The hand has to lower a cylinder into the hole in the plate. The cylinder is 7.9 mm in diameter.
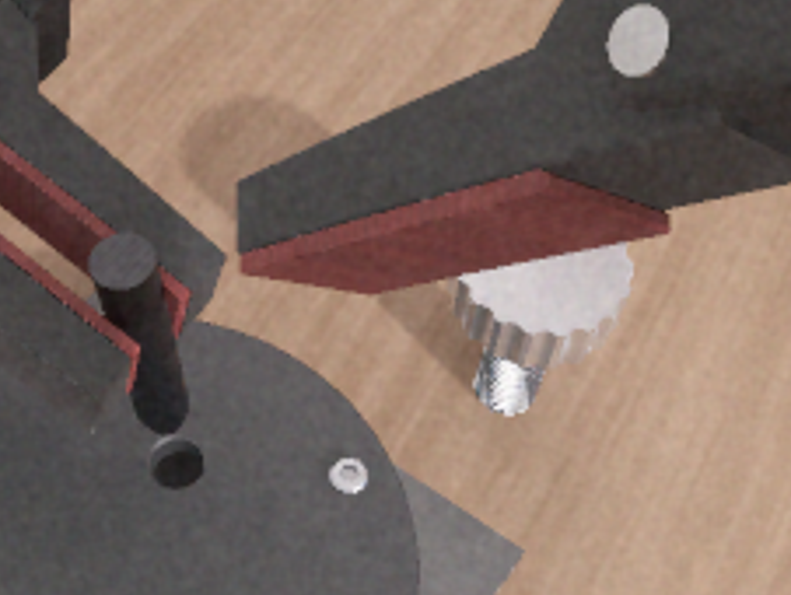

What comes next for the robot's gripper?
It's lined up and straight, so slide it straight in.
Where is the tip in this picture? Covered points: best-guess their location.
[166, 420]
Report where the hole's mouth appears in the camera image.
[176, 461]
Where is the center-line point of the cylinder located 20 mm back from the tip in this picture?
[147, 353]
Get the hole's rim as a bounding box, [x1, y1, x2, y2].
[149, 437, 203, 486]
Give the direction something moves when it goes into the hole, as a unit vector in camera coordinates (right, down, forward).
[0.01, 0.39, 0.92]
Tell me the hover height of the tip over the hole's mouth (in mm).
14.7
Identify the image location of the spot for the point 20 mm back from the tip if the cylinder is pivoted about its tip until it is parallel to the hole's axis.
[151, 350]
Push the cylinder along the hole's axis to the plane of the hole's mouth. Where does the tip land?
[175, 463]
